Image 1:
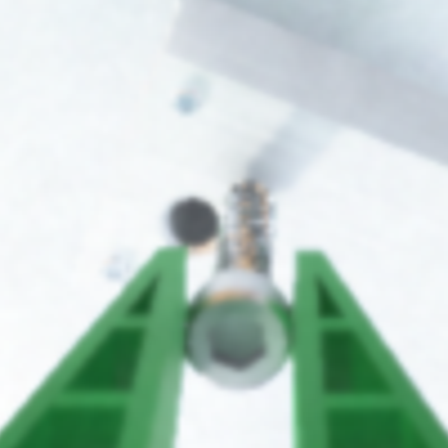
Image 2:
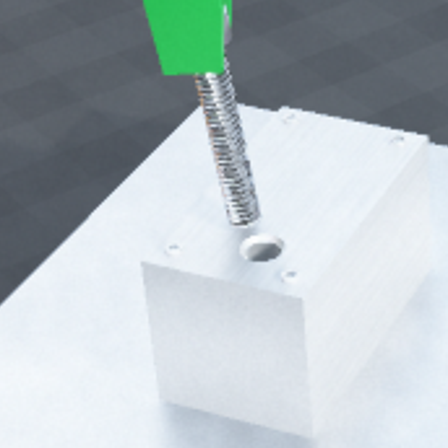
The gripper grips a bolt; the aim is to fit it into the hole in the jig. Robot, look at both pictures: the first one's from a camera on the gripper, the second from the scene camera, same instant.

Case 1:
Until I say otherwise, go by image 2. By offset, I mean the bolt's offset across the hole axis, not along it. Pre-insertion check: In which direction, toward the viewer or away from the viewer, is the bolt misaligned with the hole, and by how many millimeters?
Away from the viewer, 9 mm
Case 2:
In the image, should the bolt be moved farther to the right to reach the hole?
Yes
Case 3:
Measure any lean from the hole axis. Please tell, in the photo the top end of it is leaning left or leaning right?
left
